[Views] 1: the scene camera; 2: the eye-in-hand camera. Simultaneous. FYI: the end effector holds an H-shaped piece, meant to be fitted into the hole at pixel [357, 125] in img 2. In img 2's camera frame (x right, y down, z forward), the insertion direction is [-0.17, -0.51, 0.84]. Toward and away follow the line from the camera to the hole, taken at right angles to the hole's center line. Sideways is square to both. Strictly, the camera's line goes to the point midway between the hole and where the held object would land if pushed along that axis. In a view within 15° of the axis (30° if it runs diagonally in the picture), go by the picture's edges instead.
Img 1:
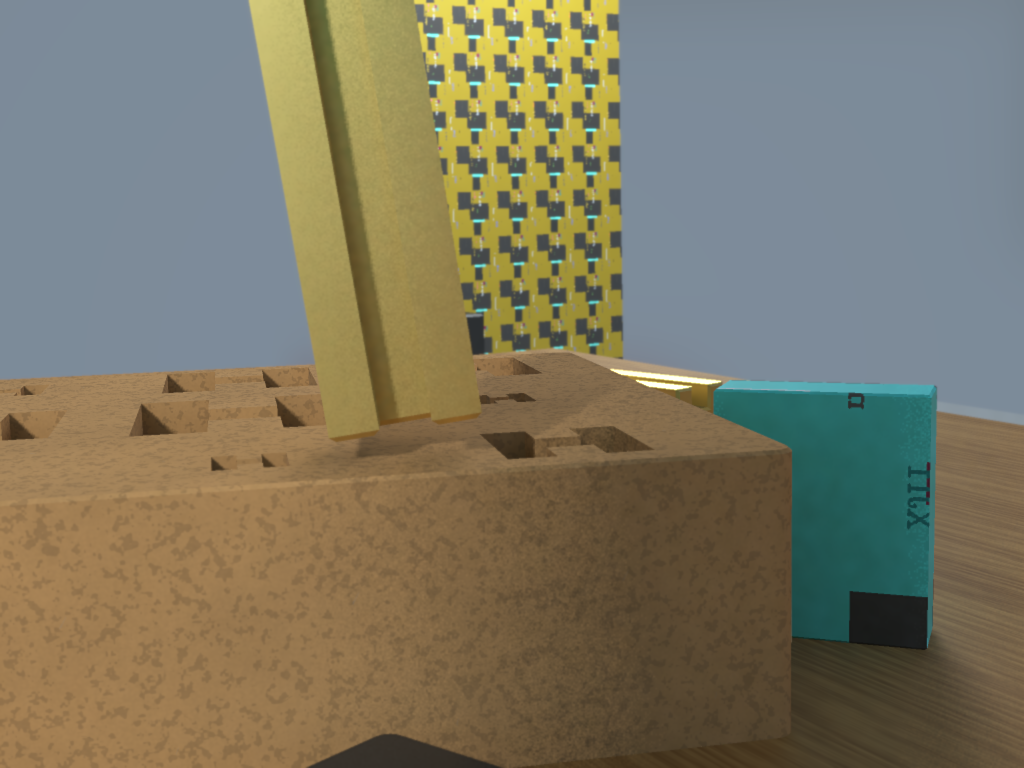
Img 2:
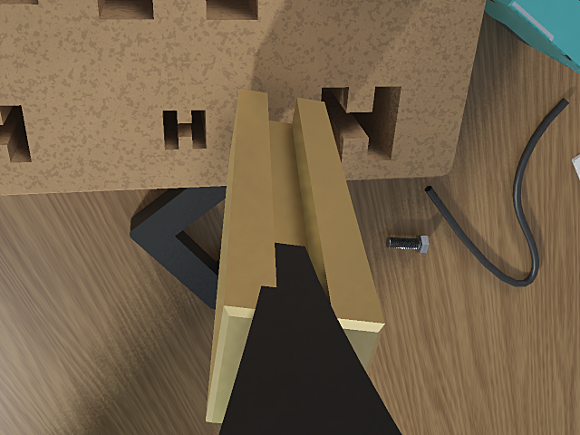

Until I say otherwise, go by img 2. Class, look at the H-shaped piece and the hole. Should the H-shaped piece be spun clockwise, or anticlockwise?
anticlockwise
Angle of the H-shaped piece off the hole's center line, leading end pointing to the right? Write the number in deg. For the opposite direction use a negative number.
+6
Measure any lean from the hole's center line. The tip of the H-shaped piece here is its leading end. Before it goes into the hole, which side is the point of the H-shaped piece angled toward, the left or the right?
It's angled toward the right.
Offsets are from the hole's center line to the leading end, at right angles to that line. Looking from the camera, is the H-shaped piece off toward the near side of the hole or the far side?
Near side
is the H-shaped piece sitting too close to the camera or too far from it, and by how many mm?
too close to the camera, 17 mm
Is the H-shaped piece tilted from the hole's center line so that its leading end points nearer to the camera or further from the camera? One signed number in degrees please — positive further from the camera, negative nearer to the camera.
+4
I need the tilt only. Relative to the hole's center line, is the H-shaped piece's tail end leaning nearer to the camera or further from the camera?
nearer
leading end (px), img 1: [406, 418]
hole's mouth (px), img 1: [563, 441]
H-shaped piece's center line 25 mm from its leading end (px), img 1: [385, 297]
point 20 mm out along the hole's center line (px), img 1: [561, 346]
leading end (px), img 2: [275, 133]
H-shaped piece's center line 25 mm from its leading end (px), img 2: [277, 163]
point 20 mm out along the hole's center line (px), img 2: [373, 147]
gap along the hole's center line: 7 mm
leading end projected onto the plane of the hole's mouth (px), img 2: [272, 126]
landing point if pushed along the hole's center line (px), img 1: [407, 450]
